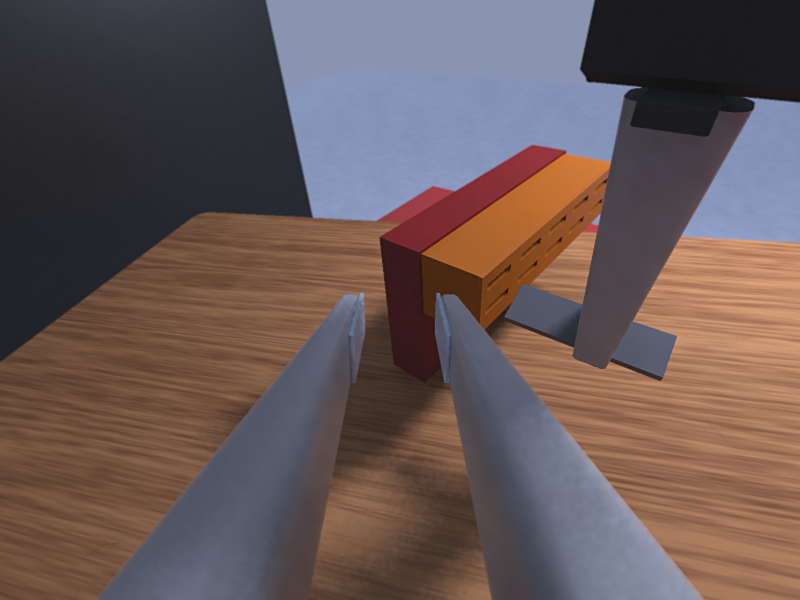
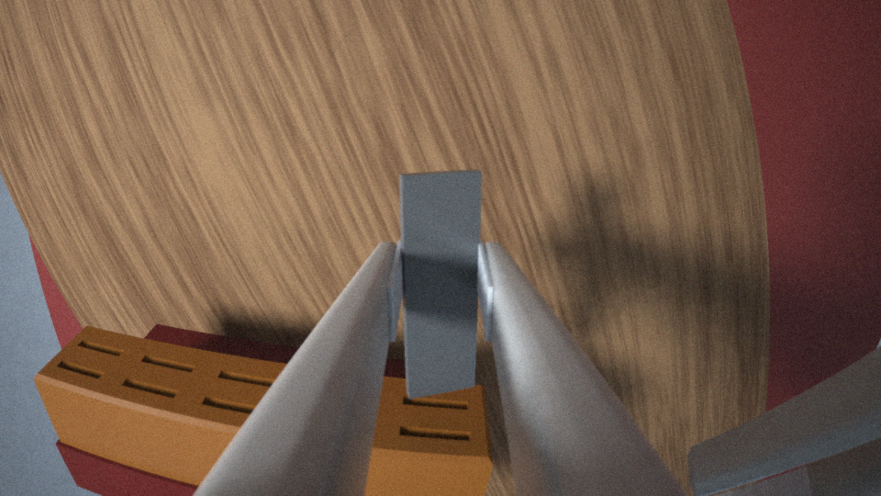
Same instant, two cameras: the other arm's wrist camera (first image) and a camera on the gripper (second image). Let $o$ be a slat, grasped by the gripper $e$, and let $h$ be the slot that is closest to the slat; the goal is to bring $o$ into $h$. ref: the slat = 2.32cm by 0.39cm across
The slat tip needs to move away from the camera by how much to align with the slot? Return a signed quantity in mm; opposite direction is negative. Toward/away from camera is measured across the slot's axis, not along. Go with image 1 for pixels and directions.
3.3
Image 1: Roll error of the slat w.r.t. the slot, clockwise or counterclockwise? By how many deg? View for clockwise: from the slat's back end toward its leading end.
18° counterclockwise
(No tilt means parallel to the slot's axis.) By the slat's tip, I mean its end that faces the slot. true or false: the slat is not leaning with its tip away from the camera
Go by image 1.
true
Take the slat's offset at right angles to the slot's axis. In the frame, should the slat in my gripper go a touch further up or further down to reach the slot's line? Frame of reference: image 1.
down
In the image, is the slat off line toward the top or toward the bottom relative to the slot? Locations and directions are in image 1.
Toward the top
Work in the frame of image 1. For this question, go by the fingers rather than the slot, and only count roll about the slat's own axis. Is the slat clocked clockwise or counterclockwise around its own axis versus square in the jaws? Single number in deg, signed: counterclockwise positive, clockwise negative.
18
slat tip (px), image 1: (513, 302)
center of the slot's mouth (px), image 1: (497, 300)
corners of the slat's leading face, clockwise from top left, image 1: (522, 283), (522, 288), (504, 320), (503, 316)
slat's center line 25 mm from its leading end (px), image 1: (560, 319)
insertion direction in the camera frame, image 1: [-0.75, -0.36, 0.55]
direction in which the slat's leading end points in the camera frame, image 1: [-0.82, -0.34, 0.46]
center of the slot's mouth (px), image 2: (435, 403)
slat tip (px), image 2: (440, 390)
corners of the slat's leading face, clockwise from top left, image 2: (406, 392), (470, 380), (474, 387), (409, 399)
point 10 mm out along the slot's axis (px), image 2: (438, 382)
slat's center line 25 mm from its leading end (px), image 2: (440, 327)
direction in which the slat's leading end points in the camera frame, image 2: [0.00, 0.94, 0.34]
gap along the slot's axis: 9.8 mm
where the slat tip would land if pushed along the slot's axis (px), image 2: (437, 411)
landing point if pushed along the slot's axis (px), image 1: (497, 295)
